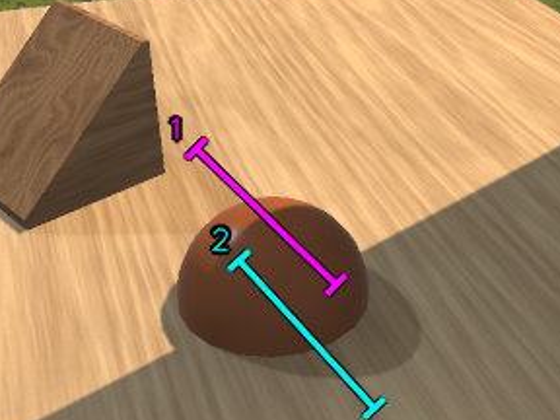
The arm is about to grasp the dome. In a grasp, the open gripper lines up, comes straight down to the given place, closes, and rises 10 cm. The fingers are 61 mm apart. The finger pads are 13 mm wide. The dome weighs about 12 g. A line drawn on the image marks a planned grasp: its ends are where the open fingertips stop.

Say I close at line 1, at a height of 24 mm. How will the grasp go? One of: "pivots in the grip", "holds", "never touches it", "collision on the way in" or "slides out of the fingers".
never touches it
